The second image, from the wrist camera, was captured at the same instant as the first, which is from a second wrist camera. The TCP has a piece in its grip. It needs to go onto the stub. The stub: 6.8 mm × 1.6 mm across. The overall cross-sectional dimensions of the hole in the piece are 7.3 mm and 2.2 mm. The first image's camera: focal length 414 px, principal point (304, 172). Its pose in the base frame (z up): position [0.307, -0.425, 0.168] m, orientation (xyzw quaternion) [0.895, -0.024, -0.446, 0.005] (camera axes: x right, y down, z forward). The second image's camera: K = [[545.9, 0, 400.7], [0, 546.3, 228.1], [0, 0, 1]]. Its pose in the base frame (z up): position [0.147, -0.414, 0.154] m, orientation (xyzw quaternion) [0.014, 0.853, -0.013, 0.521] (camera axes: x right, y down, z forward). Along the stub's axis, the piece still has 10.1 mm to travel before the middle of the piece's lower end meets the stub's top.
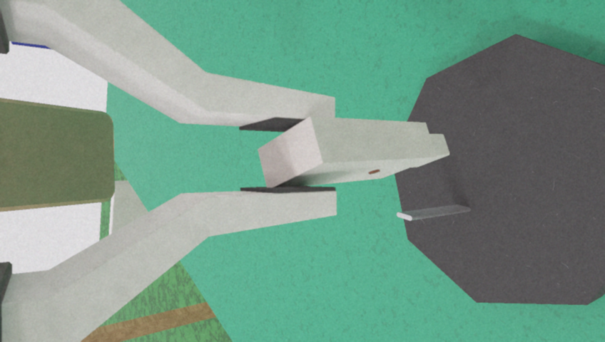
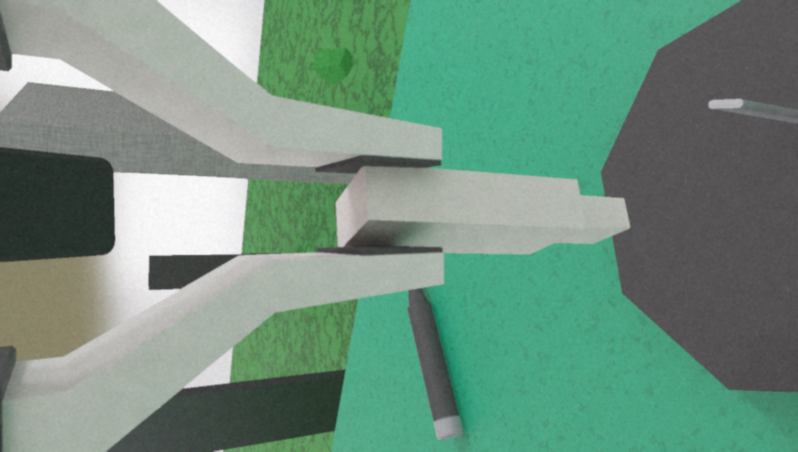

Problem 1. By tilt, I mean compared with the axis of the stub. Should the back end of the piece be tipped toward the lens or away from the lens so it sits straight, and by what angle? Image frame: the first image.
Away from the lens, 6°
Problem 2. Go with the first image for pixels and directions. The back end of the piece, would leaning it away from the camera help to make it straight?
Yes
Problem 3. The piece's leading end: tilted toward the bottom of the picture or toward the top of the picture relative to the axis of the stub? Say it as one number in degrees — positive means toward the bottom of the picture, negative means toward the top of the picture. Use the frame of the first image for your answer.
-2
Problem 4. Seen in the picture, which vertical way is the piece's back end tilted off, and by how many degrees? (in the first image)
Down, 2°
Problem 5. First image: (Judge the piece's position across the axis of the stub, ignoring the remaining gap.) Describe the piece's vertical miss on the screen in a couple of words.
Too far up
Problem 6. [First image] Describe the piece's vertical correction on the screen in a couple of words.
Move it down
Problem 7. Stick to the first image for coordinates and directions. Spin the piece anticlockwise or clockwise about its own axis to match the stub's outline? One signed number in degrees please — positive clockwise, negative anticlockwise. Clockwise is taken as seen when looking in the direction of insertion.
27
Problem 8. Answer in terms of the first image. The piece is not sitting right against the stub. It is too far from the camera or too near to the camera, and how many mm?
Too near to the camera, by 20.6 mm.
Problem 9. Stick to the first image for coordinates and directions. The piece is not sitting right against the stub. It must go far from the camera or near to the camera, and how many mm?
Far from the camera, by 20.6 mm.
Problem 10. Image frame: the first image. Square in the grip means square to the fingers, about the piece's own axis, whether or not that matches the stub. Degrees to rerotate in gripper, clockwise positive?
+17°
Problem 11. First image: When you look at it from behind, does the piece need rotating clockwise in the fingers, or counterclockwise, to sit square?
clockwise
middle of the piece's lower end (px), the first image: (430, 150)
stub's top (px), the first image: (404, 216)
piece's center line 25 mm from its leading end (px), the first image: (379, 152)
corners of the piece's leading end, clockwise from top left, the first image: (411, 147), (443, 133), (450, 154), (417, 167)
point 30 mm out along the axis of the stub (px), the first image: (341, 225)
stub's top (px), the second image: (725, 103)
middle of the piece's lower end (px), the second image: (608, 221)
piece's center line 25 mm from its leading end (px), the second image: (507, 217)
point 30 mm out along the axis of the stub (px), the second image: (613, 83)
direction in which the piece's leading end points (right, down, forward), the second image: [0.93, 0.03, 0.37]
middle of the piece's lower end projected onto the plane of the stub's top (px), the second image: (641, 222)
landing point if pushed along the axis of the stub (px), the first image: (449, 150)
